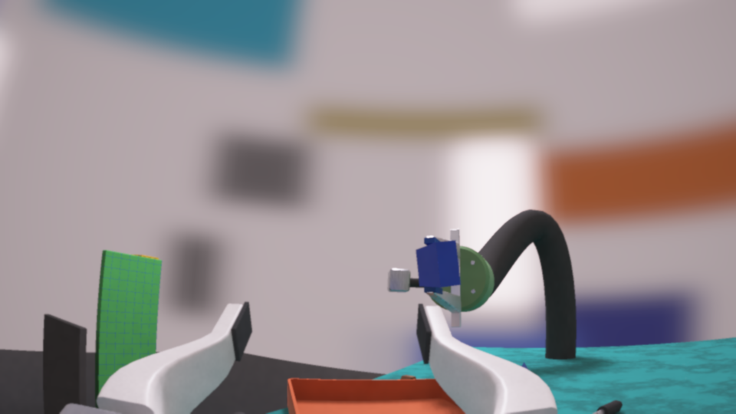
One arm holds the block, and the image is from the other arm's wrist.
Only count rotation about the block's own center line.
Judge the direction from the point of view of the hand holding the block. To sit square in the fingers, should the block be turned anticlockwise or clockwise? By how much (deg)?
anticlockwise, 7°
